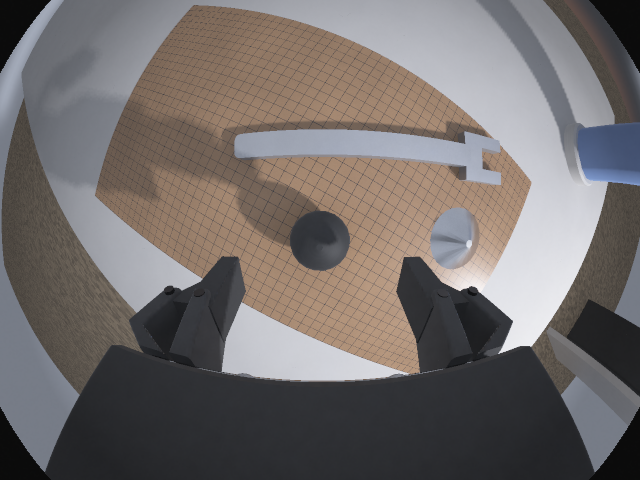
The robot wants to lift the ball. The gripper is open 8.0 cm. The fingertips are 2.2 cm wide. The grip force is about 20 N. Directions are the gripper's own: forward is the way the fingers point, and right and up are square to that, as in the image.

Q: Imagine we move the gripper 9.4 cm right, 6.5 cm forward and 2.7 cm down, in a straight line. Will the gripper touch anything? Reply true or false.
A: true

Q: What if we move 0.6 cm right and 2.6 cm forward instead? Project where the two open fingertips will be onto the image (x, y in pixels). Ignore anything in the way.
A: [264, 250] and [396, 250]

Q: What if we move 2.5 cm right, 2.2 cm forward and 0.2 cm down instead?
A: [295, 257] and [425, 256]

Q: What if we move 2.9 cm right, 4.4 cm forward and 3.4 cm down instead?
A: [306, 279] and [410, 277]

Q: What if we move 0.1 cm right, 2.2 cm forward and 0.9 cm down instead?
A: [257, 266] and [388, 266]
